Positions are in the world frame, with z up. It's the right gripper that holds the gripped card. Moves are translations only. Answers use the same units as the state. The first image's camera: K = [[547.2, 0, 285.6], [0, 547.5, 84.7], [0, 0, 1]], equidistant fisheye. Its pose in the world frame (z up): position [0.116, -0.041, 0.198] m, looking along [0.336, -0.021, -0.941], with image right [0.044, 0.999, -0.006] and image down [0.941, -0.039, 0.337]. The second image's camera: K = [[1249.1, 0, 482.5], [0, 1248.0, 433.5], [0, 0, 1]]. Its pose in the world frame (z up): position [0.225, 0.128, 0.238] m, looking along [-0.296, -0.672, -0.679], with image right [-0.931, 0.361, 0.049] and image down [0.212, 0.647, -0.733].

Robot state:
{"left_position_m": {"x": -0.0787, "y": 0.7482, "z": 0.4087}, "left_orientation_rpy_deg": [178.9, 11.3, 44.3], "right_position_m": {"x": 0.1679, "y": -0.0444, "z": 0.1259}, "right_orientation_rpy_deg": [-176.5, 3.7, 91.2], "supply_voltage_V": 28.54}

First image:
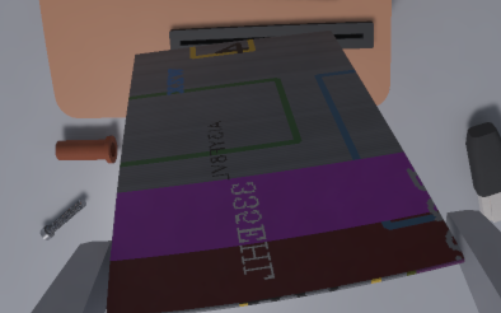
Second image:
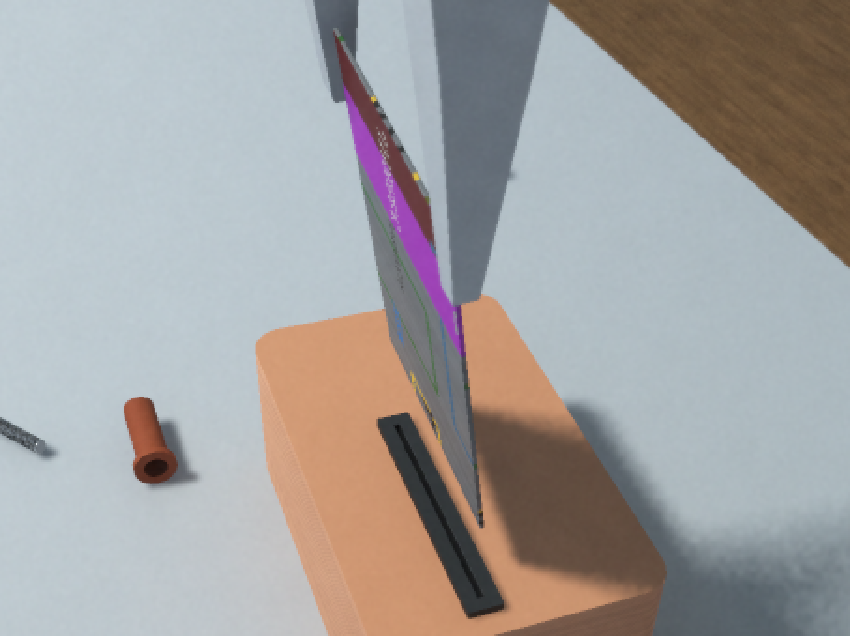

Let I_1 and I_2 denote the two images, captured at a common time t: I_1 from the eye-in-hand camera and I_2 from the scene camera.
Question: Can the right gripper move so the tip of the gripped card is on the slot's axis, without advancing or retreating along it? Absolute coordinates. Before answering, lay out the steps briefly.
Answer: Now at {"x": 0.1679, "y": -0.0444, "z": 0.1259}
Move by {"x": 0.0029, "y": 0.0096, "z": 0.0000}
x: 0.1679 + 0.0029 = 0.1708
y: -0.0444 + 0.0096 = -0.0348
z: 0.1259 + 0.0000 = 0.1259
=> {"x": 0.1708, "y": -0.0348, "z": 0.1259}
